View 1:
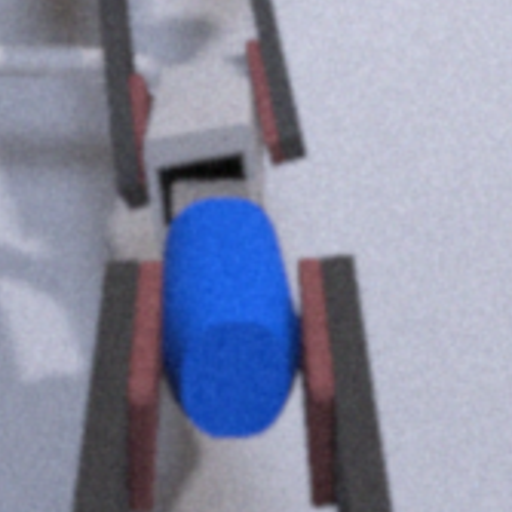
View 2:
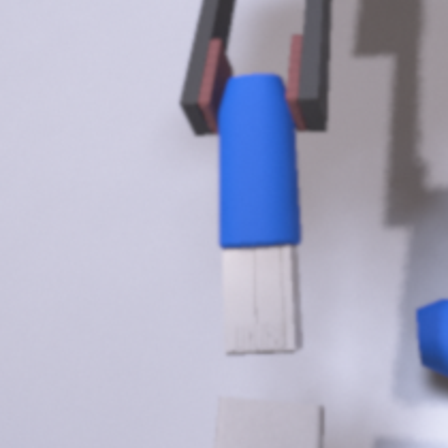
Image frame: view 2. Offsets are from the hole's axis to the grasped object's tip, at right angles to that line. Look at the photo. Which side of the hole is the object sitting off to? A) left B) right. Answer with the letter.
A
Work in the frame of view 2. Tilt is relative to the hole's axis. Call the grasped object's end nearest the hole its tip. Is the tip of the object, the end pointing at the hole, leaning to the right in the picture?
Yes
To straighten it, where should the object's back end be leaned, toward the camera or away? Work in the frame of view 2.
It should be leaned away from the camera.
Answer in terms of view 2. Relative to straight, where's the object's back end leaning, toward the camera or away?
It's leaning toward the camera.
